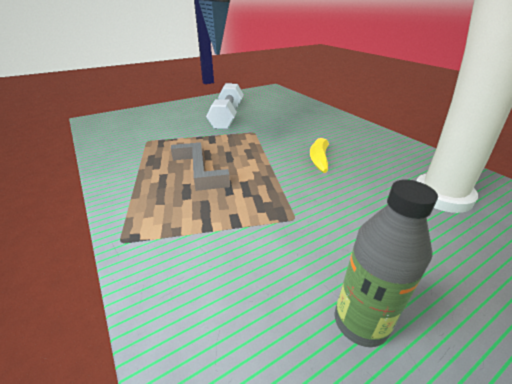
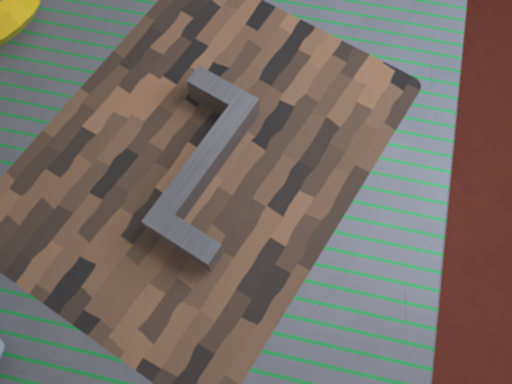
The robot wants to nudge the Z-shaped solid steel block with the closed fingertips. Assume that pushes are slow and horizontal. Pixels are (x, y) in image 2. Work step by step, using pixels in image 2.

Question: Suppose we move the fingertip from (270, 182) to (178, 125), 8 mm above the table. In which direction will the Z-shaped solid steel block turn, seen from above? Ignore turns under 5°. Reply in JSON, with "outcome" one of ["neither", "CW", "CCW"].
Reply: Center of mass: (204, 164)
Looking along the push, its line passes 19 mm right of the center of mass.
Pushing on the right turns it counterclockwise.
Answer: {"outcome": "CCW"}
